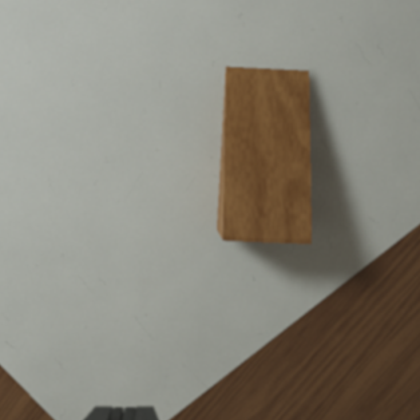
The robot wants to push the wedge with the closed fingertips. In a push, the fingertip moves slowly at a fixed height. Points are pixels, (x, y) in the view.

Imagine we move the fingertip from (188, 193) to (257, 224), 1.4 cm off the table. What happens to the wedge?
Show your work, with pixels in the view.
In the view, it goes mostly right.
The center of mass is at (263, 176).
The push's line passes below the center of mass.
Pushing right, below the center of mass, turns it counterclockwise.
Answer: It slides, and turns counterclockwise by about 35° (seen from above).
